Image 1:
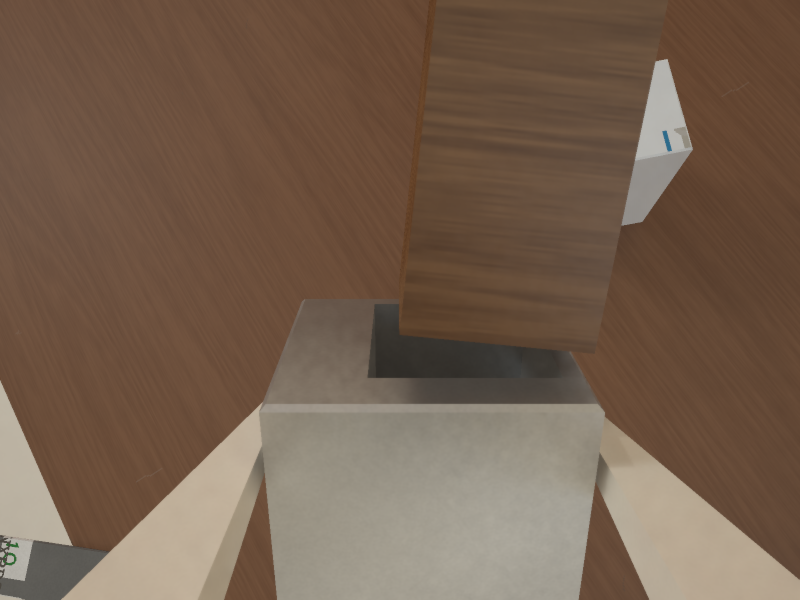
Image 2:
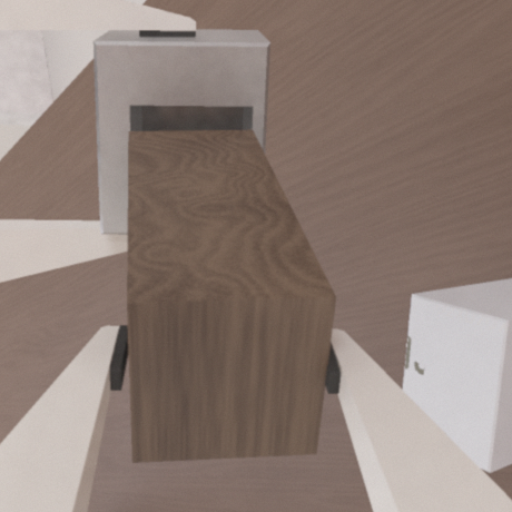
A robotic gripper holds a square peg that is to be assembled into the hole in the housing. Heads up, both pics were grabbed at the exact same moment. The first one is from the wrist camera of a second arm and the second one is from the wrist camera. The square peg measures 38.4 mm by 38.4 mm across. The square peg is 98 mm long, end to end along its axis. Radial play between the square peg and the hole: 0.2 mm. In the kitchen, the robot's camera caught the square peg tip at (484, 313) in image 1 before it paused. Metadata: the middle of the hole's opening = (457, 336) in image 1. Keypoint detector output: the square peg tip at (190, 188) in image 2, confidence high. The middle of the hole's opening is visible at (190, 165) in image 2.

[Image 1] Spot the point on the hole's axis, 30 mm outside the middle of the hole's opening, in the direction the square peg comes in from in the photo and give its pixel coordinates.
(461, 206)
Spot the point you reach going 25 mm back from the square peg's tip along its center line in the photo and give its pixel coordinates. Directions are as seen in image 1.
(501, 202)
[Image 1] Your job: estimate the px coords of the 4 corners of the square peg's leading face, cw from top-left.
(398, 283), (548, 298), (594, 353), (399, 334)
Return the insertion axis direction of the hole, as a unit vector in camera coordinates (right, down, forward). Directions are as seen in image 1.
[0.00, 0.93, 0.37]
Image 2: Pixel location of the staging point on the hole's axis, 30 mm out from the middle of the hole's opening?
(189, 193)
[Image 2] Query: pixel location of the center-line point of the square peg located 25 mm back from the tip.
(196, 222)
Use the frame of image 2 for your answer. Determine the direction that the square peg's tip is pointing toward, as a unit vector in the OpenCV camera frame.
[-0.08, -0.45, 0.89]
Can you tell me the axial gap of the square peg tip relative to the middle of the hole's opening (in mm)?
5.6
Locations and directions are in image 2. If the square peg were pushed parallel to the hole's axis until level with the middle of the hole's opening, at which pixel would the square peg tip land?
(190, 183)
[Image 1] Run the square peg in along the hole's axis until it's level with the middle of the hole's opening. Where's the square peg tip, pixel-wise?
(483, 336)
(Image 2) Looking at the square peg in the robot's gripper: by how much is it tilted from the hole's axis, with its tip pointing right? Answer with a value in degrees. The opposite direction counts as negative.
-5
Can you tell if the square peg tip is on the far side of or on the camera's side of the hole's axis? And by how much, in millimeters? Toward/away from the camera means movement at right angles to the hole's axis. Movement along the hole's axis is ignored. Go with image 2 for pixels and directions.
5.9 mm to the far side
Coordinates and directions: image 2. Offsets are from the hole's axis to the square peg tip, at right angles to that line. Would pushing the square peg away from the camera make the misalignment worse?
Yes
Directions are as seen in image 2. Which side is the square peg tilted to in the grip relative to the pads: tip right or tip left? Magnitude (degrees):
5° left
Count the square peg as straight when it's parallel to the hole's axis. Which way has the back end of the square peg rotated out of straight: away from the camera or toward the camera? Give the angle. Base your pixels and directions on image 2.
Away from the camera, 6°
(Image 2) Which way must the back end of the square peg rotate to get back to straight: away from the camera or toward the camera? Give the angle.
Toward the camera, 6°
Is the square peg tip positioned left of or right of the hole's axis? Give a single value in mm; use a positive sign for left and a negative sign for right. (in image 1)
-5.9
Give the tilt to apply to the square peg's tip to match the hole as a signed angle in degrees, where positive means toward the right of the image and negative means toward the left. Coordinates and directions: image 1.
+5°
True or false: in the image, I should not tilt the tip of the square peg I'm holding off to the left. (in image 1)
True
